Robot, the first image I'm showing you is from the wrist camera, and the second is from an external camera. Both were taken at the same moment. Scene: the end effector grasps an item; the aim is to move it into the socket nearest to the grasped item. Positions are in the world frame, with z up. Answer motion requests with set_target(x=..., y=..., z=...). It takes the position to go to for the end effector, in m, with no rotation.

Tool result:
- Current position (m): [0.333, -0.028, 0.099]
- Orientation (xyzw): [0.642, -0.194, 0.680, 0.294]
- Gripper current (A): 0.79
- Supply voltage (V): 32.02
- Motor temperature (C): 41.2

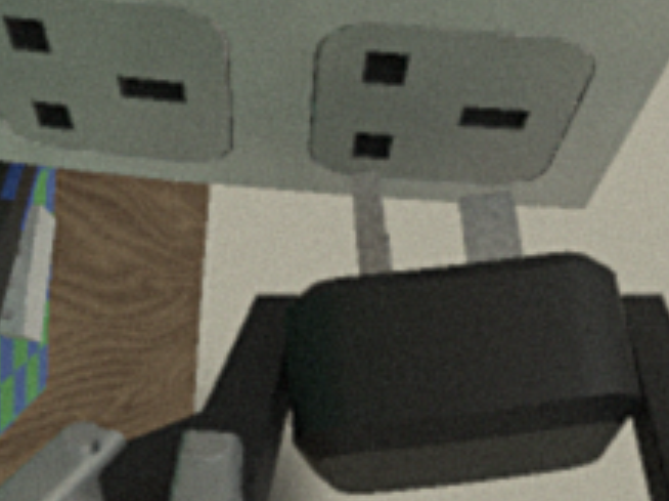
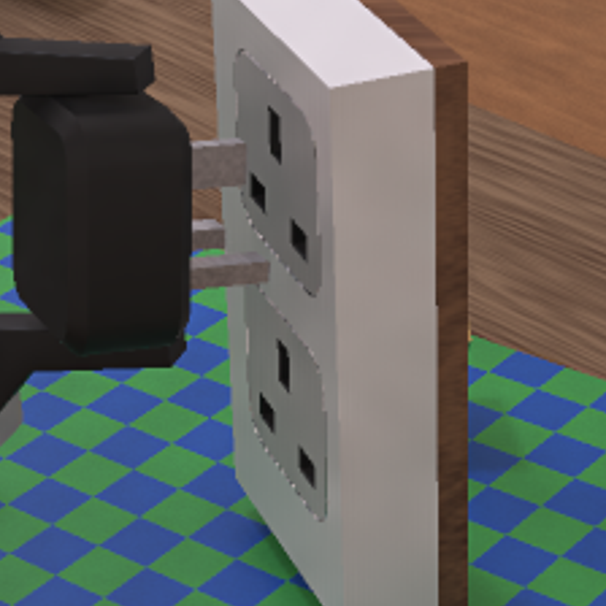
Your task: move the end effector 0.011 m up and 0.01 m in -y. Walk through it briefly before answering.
Now at [0.333, -0.028, 0.099]
Move by [0.000, -0.010, 0.011]
x: 0.333 + 0.000 = 0.333
y: -0.028 - 0.010 = -0.038
z: 0.099 + 0.011 = 0.110
So: set_target(x=0.333, y=-0.038, z=0.110)
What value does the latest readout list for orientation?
[0.642, -0.194, 0.680, 0.294]
